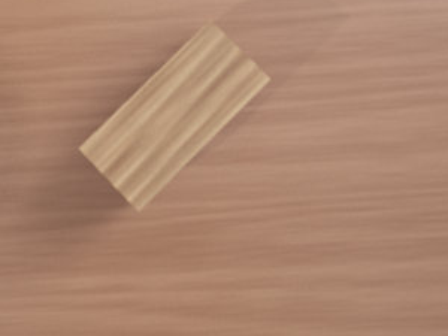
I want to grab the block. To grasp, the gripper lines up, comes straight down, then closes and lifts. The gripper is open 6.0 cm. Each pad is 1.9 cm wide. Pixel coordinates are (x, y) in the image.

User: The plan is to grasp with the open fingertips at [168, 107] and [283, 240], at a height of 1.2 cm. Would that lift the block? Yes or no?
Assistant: No
